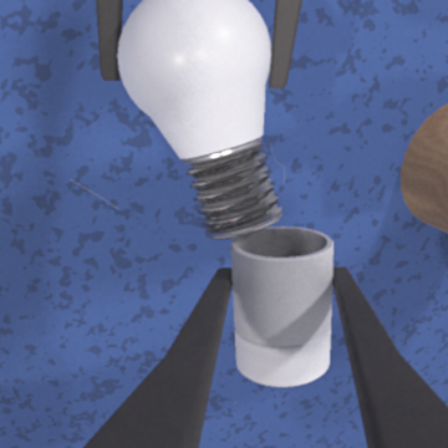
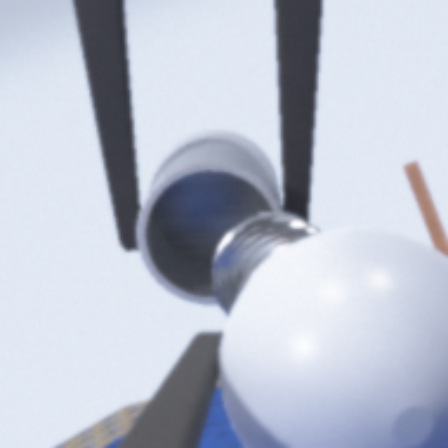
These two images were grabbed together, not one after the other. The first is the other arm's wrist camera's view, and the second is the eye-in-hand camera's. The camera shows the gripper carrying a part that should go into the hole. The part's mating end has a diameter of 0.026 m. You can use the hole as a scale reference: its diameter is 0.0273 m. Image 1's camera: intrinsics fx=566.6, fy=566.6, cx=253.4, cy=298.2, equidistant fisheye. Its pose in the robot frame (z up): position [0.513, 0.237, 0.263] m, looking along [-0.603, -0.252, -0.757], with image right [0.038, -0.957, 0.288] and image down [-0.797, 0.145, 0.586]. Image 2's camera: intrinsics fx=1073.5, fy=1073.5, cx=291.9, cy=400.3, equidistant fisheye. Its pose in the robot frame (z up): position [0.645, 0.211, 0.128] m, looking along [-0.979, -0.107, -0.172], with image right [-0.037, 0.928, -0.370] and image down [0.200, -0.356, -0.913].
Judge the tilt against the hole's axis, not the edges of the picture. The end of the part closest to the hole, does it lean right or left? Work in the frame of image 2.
It leans left.
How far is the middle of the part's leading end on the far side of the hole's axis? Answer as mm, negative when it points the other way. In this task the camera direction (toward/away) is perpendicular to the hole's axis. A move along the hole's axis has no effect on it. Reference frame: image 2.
6.7
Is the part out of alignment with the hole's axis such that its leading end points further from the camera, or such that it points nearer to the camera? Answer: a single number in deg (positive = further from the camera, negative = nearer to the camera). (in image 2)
-1
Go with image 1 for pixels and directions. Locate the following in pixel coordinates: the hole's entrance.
x=282, y=241
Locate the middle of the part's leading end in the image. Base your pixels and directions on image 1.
x=244, y=225
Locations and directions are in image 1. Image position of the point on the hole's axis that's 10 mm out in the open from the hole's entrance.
x=281, y=209
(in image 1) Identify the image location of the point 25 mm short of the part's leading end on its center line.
x=222, y=148
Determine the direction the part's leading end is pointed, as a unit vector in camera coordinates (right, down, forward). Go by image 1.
[0.26, 0.89, 0.37]
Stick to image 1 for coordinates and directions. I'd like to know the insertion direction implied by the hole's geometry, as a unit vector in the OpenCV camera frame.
[0.03, 0.91, 0.42]
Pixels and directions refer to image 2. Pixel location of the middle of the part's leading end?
x=270, y=269
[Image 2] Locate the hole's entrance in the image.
x=211, y=234
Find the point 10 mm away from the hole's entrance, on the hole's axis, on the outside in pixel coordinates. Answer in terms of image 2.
x=210, y=247
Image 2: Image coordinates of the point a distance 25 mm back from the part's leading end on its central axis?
x=306, y=308
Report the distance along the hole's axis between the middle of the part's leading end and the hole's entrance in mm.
2.9 mm
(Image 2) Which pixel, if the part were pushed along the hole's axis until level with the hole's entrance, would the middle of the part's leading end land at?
x=269, y=265
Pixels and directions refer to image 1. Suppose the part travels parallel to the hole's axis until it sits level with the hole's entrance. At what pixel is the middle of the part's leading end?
x=244, y=234
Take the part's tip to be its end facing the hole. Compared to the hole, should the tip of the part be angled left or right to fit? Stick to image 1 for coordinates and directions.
Left.
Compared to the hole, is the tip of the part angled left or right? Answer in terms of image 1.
Right.
